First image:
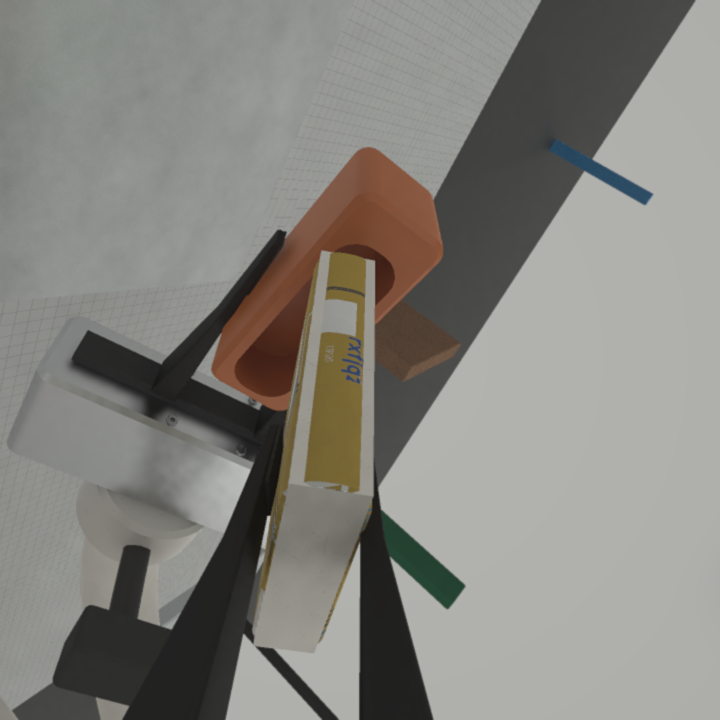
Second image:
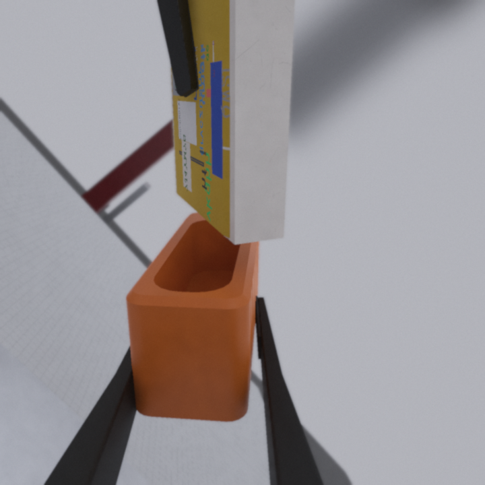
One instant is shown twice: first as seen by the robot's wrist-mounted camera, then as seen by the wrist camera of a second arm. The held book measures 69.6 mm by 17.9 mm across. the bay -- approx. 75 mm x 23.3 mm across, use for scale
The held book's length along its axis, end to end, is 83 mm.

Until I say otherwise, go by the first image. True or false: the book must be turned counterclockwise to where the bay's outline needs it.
False

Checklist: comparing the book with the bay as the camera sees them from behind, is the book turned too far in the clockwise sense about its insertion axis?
No
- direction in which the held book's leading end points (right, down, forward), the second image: [0.00, 0.94, 0.34]
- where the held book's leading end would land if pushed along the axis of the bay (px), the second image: (219, 241)
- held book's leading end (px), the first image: (327, 343)
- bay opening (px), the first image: (309, 328)
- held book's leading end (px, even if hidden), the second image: (219, 210)

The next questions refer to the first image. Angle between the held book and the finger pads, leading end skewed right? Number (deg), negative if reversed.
1.0

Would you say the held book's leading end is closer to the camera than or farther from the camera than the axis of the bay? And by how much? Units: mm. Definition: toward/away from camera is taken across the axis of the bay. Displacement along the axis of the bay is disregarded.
3.5 mm closer
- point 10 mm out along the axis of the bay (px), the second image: (206, 220)
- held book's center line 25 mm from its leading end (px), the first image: (322, 397)

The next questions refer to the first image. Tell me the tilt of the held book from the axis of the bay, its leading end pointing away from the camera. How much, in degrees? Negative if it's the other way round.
-1.4

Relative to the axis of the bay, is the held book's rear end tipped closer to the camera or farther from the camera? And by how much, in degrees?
1.4° farther
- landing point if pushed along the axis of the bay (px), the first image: (329, 321)

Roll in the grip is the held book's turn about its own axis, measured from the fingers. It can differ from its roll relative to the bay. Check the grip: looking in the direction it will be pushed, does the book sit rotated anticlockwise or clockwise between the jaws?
It sits rotated clockwise between the jaws.

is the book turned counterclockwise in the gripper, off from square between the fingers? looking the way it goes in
no
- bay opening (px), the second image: (207, 247)

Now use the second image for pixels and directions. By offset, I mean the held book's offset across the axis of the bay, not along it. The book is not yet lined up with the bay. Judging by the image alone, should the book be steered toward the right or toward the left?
Toward the left

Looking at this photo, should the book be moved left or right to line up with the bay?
It should be moved left.

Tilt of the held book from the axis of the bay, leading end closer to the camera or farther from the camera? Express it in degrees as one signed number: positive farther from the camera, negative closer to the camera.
1.6

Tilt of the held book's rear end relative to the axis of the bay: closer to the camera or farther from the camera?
closer
